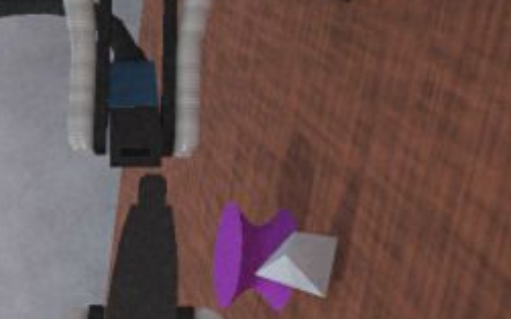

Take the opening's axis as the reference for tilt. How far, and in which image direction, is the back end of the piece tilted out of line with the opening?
6° to the left

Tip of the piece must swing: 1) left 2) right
1

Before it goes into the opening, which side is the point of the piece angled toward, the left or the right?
It's angled toward the right.

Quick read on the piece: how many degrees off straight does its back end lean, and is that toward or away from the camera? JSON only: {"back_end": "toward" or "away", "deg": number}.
{"back_end": "away", "deg": 3}

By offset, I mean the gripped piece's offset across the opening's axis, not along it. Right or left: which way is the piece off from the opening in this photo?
It's off to the right.

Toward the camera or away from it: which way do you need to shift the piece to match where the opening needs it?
Toward
